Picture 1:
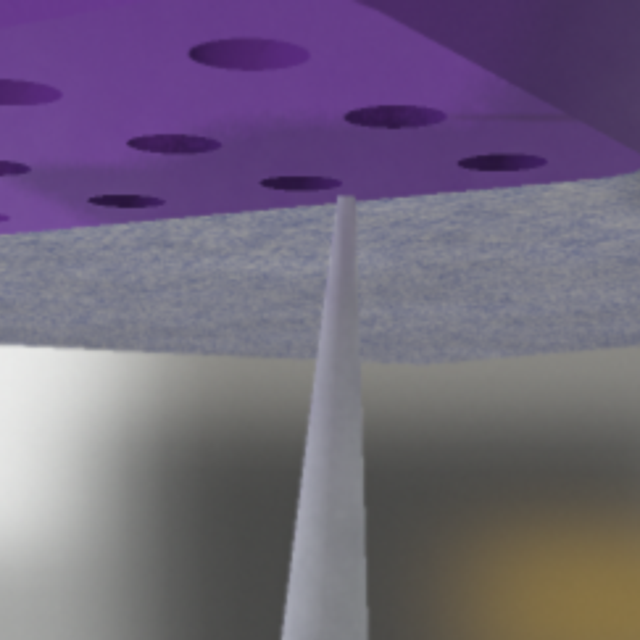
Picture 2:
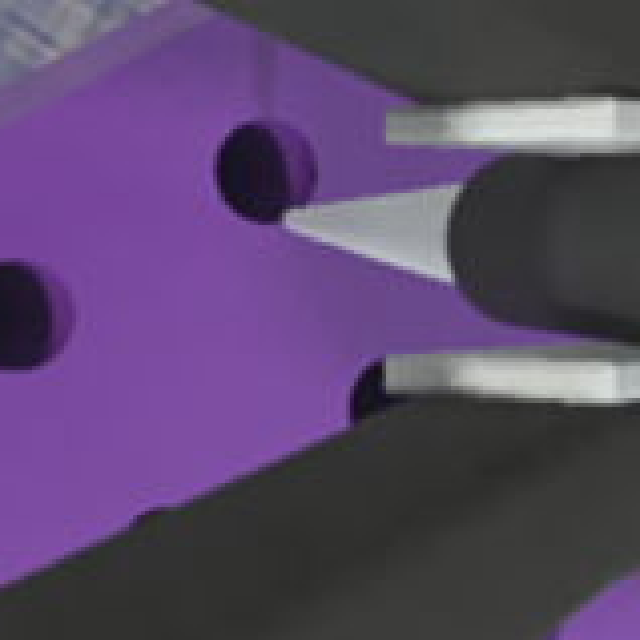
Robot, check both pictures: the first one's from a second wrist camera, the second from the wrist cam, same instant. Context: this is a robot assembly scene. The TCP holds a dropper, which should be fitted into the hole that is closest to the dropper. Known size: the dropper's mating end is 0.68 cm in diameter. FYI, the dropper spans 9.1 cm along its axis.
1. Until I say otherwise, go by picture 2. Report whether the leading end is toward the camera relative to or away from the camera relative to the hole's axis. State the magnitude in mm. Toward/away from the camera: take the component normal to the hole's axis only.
toward, 0.4 mm
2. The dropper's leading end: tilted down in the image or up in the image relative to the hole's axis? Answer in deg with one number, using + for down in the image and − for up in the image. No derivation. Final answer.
-2
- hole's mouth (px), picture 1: (395, 117)
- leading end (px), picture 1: (346, 197)
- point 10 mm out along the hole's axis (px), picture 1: (392, 263)
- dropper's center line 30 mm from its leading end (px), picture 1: (326, 610)
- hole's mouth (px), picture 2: (266, 171)
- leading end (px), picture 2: (293, 220)
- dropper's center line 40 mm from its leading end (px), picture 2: (578, 244)
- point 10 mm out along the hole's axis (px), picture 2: (321, 167)
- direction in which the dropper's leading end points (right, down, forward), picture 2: [-0.56, -0.04, 0.83]
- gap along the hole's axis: 5.5 mm
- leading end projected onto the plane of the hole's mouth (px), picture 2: (264, 221)
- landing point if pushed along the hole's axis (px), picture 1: (347, 116)
